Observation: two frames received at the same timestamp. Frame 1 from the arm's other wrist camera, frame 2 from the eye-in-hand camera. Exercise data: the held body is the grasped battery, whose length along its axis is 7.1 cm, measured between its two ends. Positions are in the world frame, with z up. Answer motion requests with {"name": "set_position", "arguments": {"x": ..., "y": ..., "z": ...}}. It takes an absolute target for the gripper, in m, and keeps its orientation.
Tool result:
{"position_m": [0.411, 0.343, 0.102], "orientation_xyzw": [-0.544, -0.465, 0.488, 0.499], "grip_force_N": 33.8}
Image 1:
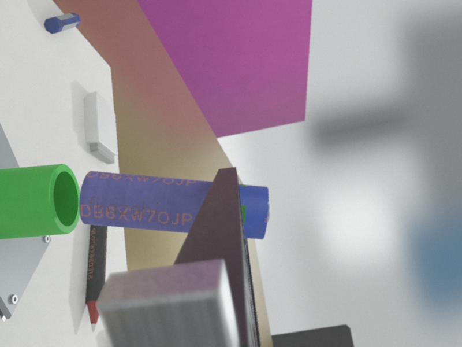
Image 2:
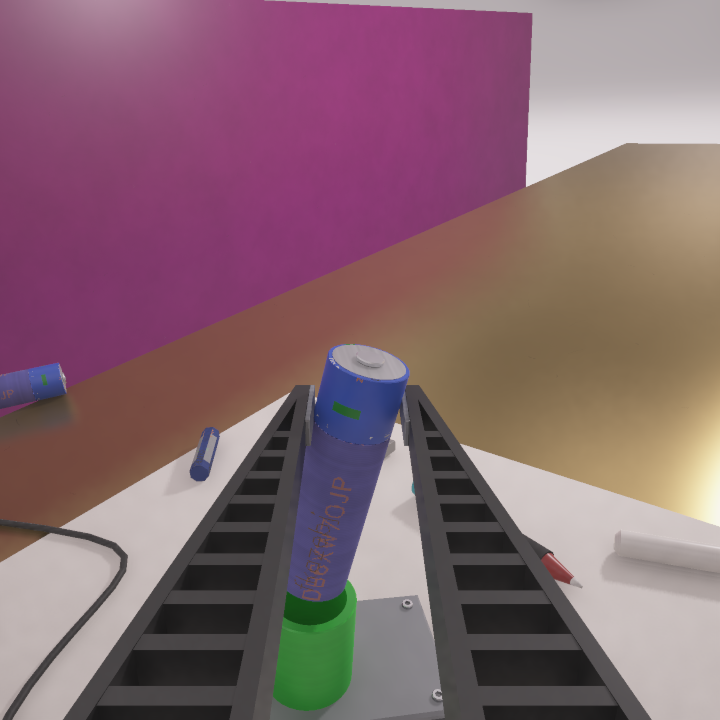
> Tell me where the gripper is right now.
[0.411, 0.343, 0.102]

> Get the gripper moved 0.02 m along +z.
{"name": "set_position", "arguments": {"x": 0.411, "y": 0.343, "z": 0.122}}
